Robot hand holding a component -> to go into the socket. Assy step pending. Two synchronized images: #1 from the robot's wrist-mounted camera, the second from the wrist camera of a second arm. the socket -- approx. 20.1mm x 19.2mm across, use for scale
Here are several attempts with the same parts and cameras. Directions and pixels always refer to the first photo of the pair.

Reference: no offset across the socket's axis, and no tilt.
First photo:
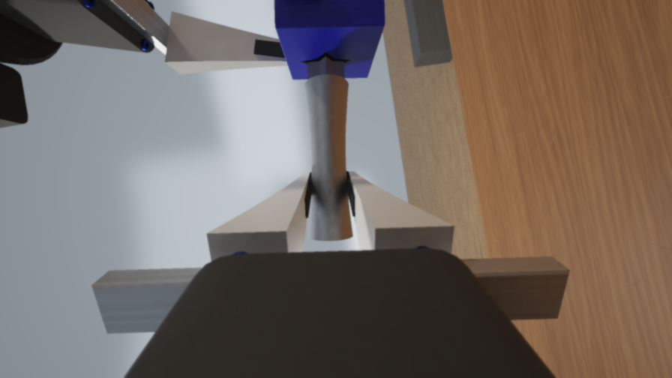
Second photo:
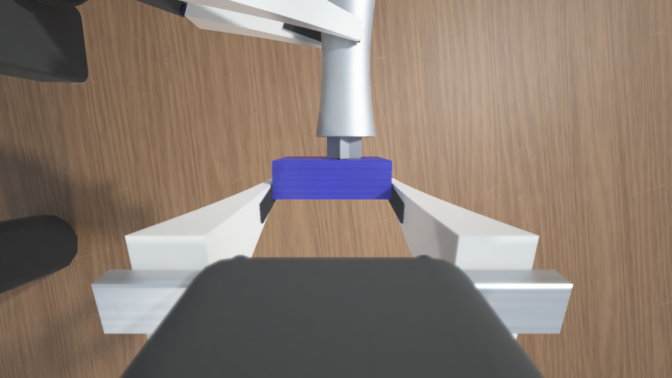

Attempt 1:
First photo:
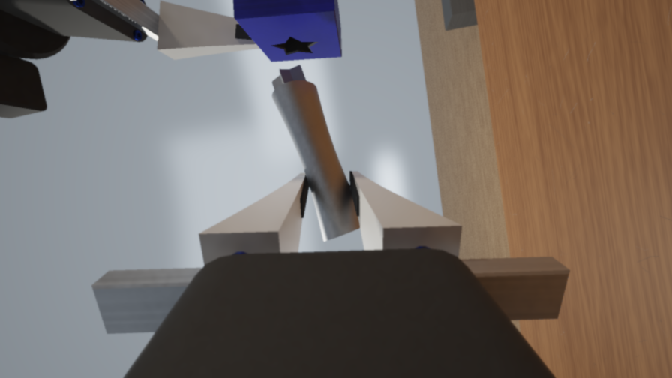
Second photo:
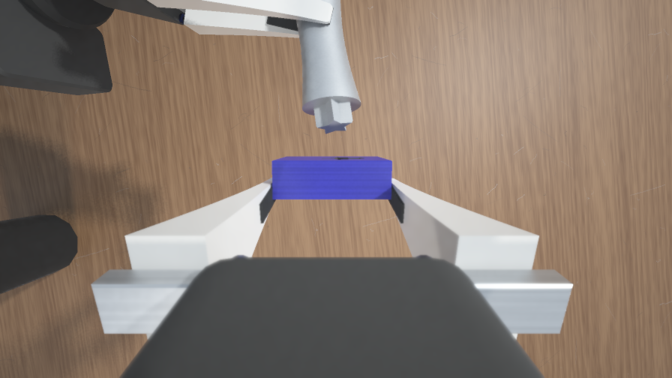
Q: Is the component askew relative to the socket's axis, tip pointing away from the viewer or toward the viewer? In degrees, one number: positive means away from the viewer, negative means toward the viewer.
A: 12.0

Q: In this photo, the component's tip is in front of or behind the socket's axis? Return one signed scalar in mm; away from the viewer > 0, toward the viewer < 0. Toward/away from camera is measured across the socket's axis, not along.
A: -4.1

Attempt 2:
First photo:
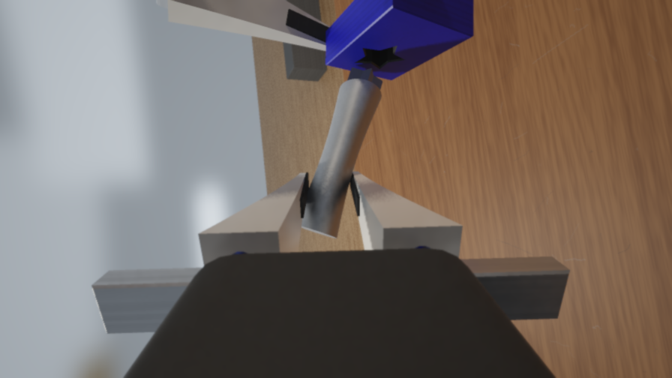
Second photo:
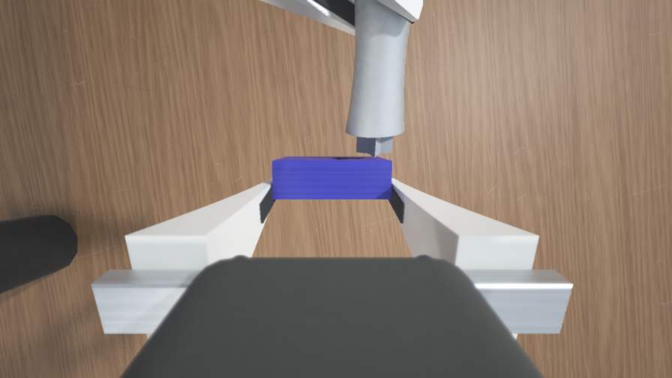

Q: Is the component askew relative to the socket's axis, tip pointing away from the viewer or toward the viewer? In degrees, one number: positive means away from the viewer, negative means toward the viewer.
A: 11.0

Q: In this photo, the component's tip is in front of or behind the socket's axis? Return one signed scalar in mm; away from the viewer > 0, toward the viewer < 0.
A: 11.5
